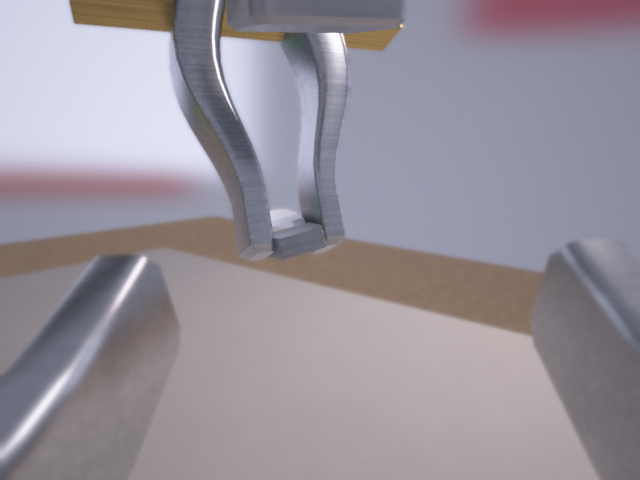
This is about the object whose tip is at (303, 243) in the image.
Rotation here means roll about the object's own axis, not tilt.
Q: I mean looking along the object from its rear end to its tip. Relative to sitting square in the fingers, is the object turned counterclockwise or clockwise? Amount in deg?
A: Clockwise, 10°

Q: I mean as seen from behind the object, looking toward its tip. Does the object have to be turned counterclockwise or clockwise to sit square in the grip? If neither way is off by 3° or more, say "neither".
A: Counterclockwise

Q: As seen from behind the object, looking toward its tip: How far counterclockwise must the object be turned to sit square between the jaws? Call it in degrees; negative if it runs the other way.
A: +10
